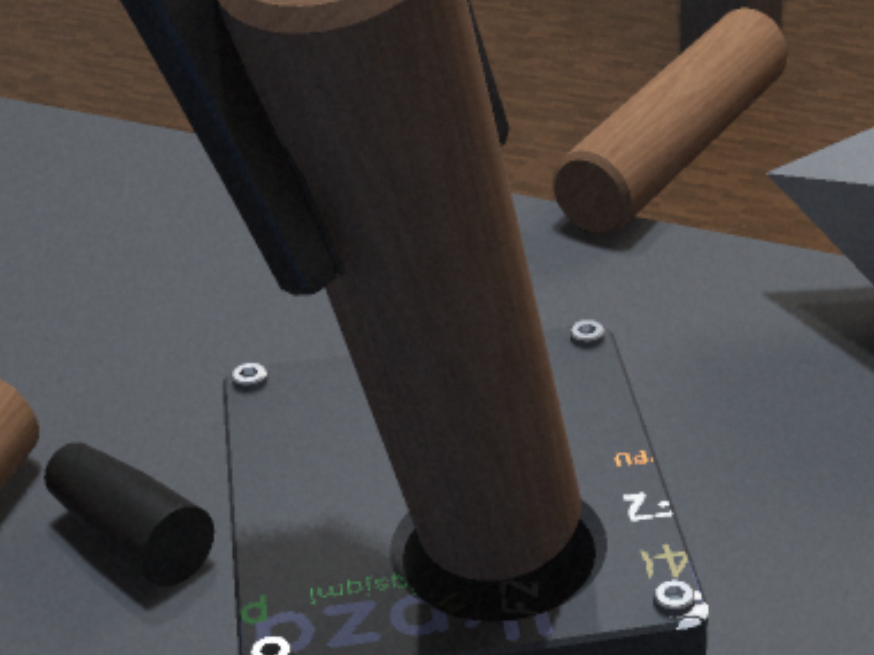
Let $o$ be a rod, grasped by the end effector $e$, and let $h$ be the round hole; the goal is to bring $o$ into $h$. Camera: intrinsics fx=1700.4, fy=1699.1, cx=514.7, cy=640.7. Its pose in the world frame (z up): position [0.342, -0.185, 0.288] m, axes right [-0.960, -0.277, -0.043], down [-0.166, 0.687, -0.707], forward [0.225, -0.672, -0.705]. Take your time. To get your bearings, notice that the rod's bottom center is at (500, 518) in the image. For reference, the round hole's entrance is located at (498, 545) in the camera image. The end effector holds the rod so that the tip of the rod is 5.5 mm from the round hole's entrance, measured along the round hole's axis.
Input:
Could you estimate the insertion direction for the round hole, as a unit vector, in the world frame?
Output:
[0.00, 0.00, -1.00]
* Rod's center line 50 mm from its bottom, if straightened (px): (483, 263)

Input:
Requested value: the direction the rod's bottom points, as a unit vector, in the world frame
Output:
[-0.06, -0.25, -0.97]
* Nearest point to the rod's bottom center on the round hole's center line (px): (496, 521)
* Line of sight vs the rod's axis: 37.7 deg

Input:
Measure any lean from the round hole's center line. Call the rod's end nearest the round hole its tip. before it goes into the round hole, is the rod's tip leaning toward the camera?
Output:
no

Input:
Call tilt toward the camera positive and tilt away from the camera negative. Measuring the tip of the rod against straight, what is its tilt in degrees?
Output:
-12.3°
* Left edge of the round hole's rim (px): (401, 551)
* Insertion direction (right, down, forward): [0.04, 0.71, 0.71]

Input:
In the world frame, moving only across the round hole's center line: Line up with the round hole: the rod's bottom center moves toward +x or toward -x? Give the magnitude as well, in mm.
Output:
+x, 0.3 mm

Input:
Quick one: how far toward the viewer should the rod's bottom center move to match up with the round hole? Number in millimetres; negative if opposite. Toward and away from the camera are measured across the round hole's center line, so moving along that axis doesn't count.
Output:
0.8
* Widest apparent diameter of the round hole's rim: 194 px
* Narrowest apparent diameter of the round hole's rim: 129 px
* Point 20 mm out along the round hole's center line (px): (492, 454)

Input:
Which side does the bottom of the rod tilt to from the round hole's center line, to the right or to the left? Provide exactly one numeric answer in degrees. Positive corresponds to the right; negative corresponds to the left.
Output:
8.0

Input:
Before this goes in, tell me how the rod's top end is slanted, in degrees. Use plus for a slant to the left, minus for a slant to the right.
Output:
+8.0°
